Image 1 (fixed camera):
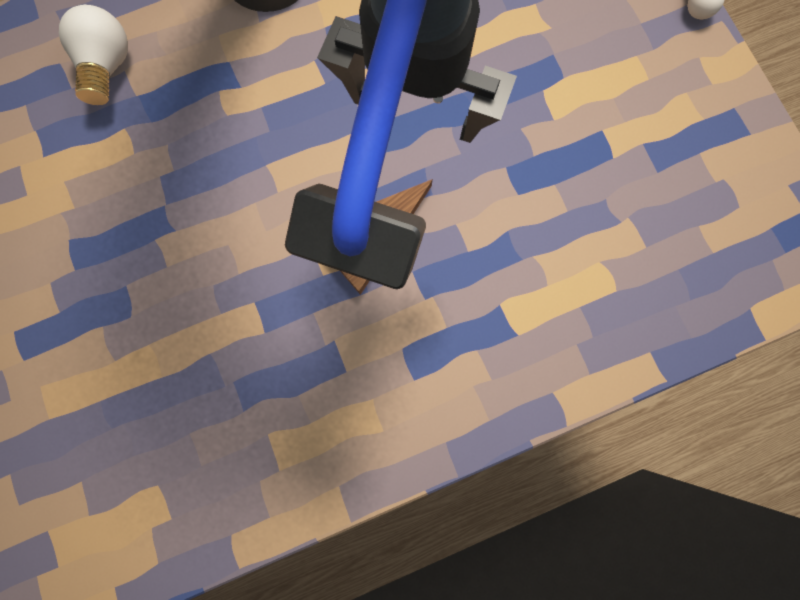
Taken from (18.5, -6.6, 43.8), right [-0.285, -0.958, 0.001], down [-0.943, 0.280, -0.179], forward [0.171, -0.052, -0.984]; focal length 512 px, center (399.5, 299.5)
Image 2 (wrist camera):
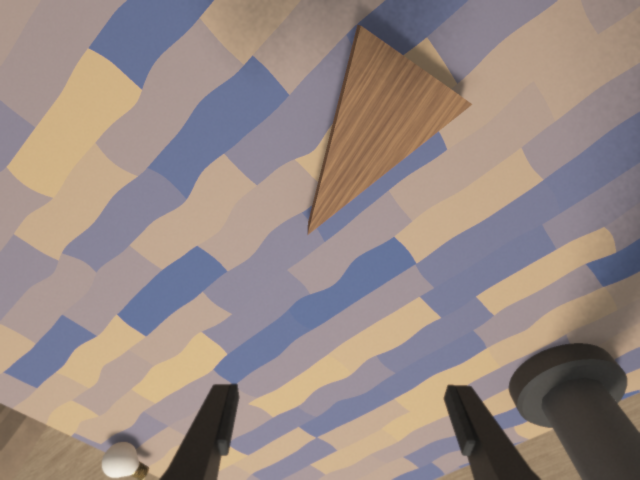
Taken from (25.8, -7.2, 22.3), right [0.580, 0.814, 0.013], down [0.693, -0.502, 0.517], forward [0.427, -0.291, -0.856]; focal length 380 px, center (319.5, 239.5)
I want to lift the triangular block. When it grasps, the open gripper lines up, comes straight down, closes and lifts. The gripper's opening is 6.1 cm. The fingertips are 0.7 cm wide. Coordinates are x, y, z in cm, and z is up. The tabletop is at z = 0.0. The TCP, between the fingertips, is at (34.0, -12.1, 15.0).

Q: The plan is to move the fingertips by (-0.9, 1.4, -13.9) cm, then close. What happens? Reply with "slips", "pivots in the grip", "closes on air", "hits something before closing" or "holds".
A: holds

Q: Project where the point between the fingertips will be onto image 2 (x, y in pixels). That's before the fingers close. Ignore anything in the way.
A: (338, 171)

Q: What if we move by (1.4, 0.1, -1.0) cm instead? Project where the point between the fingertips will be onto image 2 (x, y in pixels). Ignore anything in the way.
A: (366, 384)

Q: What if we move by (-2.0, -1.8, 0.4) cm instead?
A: (250, 390)

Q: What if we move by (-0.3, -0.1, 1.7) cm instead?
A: (335, 443)
